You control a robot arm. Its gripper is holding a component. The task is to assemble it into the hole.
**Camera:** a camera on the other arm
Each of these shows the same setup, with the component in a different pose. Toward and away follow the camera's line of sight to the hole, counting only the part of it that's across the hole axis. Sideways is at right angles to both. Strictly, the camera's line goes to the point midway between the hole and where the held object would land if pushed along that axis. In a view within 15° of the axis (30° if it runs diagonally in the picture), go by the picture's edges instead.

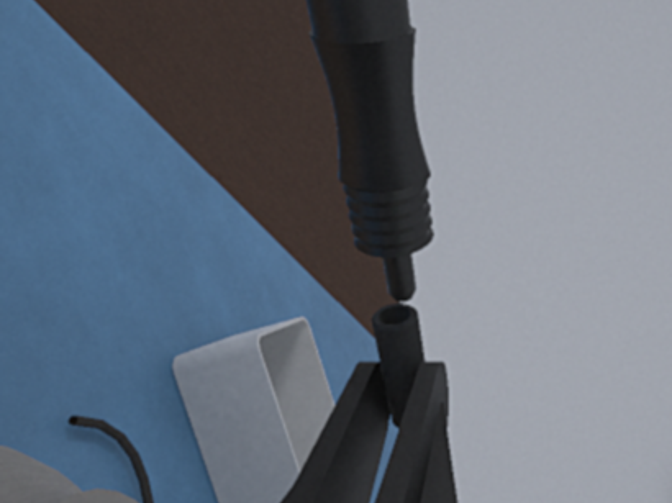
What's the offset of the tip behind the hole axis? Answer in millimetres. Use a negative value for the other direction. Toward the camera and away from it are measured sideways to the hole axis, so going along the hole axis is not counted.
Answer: 0.6

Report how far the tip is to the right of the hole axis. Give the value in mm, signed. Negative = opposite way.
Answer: 1.9

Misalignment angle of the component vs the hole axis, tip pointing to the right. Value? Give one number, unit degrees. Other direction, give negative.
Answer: 0

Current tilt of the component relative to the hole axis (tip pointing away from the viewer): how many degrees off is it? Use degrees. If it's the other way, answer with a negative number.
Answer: 2

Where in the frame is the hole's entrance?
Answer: [394, 315]

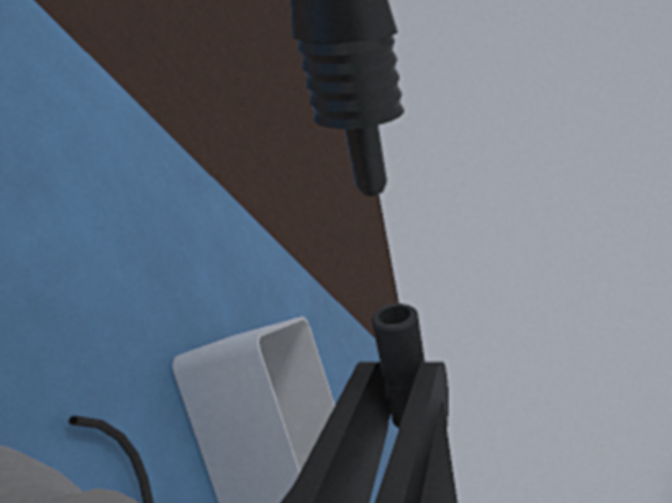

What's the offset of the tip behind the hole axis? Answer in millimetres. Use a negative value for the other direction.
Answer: 0.0

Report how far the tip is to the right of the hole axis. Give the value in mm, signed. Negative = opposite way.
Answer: 0.0

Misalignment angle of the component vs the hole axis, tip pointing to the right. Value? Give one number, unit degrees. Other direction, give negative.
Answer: 0

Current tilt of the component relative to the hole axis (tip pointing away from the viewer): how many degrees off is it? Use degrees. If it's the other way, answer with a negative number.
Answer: 0

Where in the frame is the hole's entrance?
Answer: [394, 315]

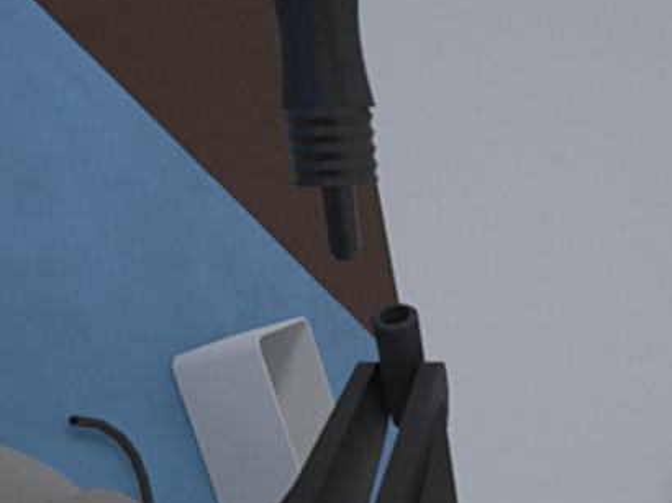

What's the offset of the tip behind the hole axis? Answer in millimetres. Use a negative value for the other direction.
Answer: -1.4

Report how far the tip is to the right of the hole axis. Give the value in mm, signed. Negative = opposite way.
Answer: -5.7

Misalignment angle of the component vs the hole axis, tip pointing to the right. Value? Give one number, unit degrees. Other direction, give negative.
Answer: -5

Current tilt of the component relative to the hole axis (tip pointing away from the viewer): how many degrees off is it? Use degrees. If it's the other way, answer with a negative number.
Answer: -17

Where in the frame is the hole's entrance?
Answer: [394, 315]

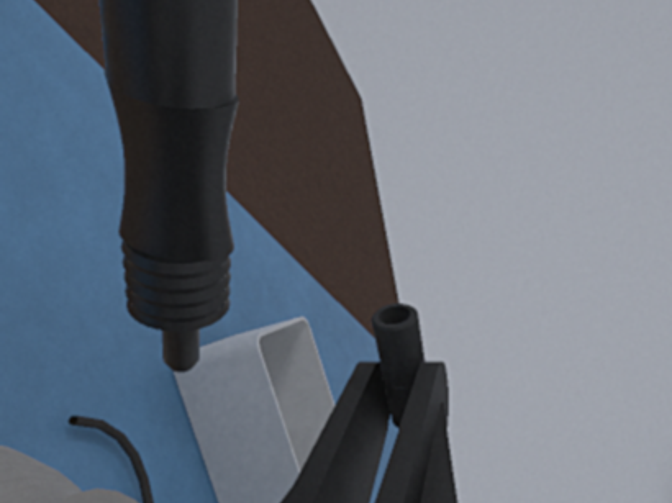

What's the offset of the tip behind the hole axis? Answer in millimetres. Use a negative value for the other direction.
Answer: -1.5

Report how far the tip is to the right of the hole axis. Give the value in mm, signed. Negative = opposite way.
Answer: -31.7

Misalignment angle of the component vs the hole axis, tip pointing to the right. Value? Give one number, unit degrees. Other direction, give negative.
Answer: -16

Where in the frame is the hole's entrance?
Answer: [394, 315]

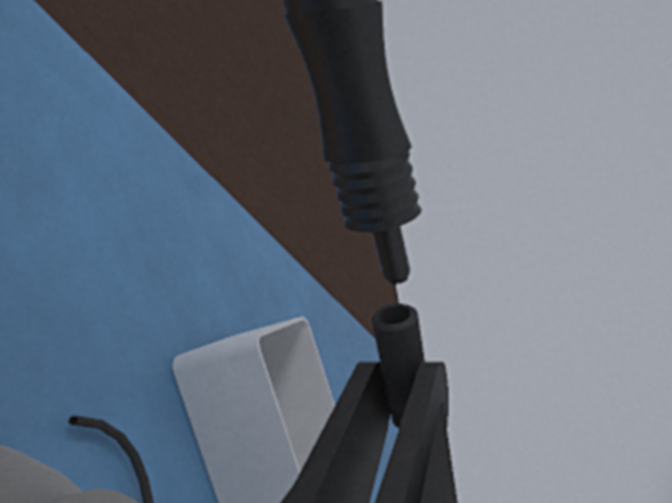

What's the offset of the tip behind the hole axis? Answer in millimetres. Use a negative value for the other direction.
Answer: 2.5

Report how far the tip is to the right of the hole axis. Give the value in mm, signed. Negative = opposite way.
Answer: 1.6

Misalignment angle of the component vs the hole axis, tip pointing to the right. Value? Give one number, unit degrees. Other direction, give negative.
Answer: 4

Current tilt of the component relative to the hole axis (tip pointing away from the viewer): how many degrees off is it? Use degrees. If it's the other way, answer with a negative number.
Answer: -5

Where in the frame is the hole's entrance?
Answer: [394, 315]

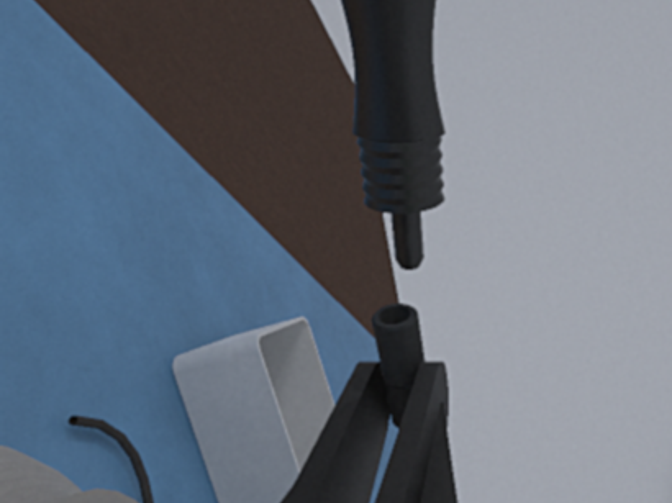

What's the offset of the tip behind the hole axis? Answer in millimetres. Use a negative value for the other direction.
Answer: 1.4

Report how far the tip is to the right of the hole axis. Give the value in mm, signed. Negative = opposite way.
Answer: 3.8

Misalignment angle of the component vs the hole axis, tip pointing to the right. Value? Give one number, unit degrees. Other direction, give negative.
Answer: -4

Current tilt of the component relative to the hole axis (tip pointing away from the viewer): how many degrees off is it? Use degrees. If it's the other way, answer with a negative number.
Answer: -4

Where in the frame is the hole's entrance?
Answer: [394, 315]

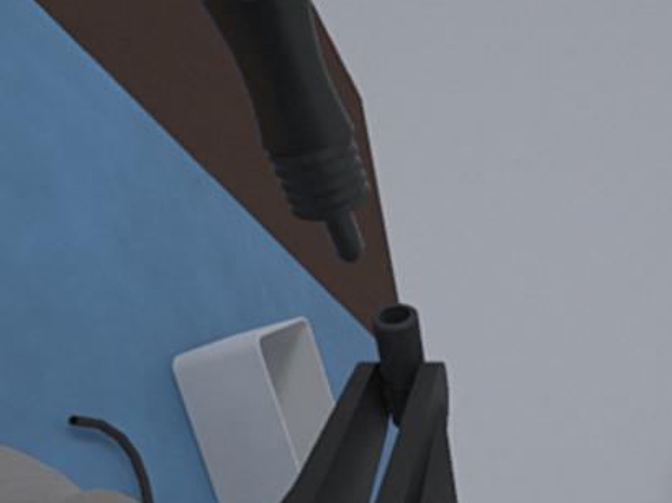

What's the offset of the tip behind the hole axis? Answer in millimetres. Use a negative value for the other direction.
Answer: 5.7

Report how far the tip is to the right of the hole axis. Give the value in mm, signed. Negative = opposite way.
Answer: -4.9

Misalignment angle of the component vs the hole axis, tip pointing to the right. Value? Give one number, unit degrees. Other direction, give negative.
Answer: 7

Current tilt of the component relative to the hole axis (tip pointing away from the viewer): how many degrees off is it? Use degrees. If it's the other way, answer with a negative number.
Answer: 6

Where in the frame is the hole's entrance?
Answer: [394, 315]

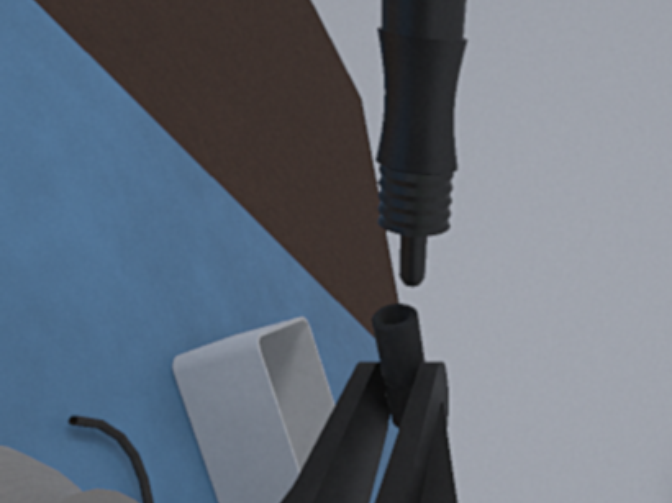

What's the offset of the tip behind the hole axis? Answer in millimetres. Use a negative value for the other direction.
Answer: 8.4

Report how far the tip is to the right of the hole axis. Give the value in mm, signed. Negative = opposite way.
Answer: 3.7

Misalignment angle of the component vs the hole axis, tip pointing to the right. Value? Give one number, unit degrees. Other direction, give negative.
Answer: -10

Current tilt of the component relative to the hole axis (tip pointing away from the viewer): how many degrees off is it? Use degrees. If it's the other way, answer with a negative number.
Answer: -5

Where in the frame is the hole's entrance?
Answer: [394, 315]
